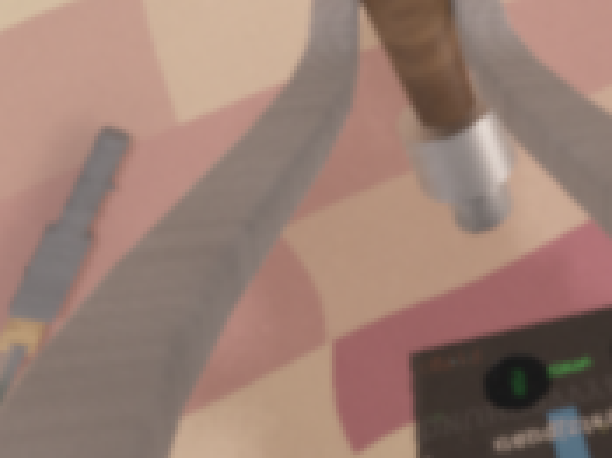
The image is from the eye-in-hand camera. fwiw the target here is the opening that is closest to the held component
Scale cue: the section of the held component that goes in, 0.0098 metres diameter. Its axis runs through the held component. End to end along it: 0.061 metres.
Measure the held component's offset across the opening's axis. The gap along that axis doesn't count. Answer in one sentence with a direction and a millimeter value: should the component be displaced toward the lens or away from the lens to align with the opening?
It should be displaced 1.8 mm toward the lens.
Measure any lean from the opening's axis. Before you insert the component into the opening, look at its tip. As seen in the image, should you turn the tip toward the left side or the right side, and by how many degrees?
The left side, 9 degrees
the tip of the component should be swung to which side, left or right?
left
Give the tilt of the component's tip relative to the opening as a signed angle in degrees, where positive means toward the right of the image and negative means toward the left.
+9°
